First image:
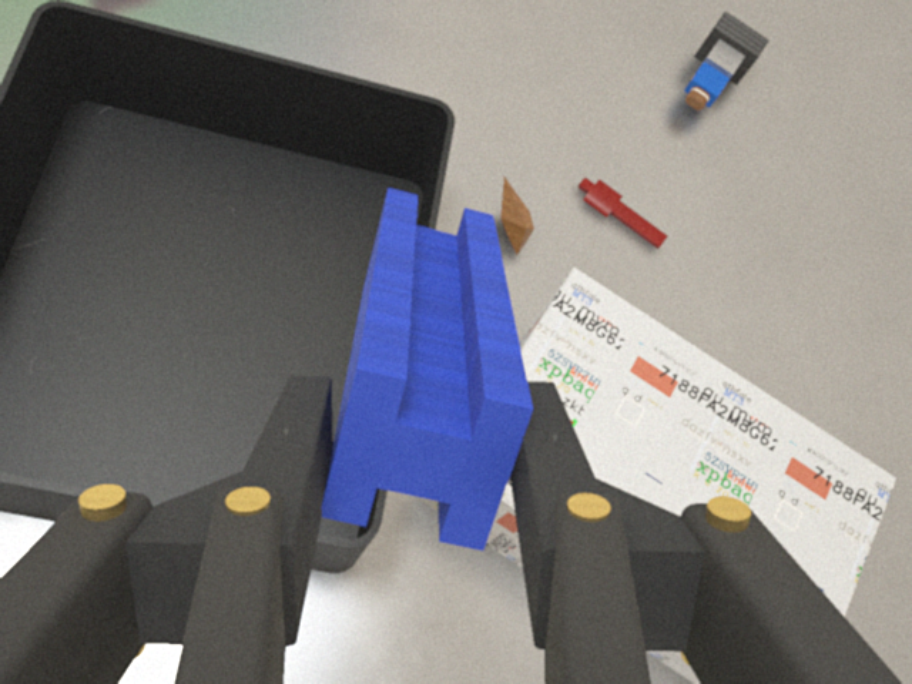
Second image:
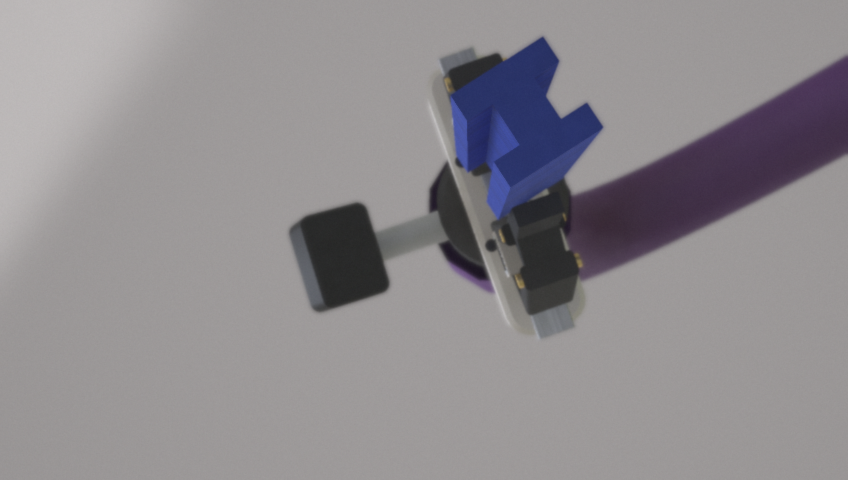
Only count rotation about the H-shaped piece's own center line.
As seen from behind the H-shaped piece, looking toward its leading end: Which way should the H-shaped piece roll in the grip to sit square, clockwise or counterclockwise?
Counterclockwise
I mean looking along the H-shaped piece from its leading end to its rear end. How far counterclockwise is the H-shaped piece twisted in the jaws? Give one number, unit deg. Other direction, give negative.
13
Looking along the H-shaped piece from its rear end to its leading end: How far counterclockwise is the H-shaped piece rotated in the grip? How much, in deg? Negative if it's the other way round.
-13
